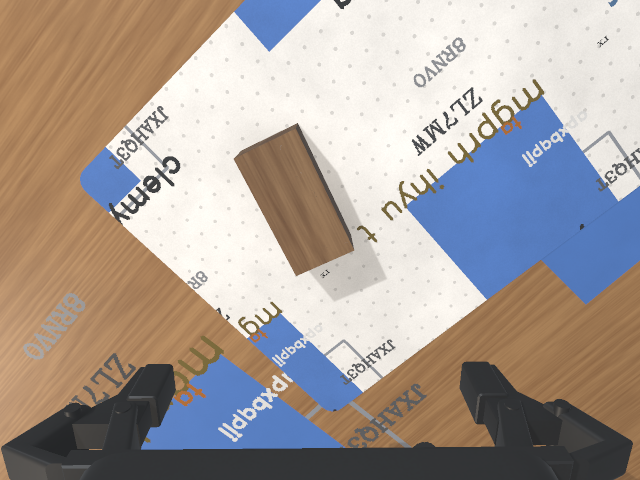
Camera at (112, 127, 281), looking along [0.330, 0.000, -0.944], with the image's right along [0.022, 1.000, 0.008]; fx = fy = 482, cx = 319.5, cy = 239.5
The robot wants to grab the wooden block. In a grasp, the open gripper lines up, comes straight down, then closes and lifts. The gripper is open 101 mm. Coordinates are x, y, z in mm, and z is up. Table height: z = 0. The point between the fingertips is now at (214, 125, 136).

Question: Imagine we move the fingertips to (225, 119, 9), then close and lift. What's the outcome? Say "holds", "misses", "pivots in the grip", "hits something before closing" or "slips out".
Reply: slips out
